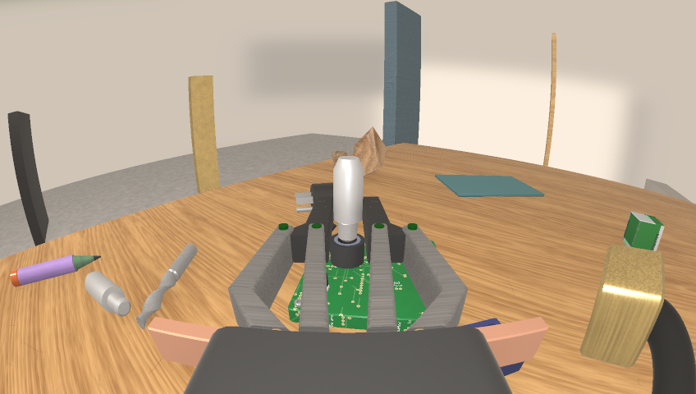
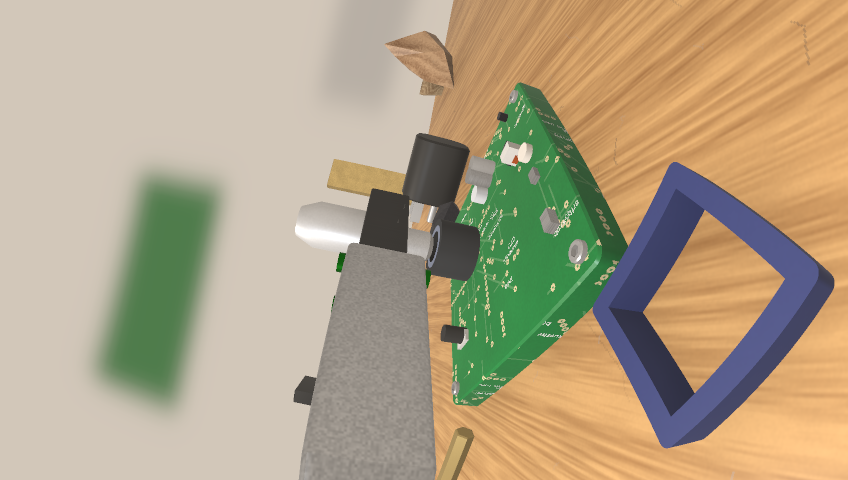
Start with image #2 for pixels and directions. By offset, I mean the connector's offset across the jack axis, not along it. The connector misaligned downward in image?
Yes
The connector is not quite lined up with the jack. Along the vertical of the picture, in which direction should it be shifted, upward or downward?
Upward
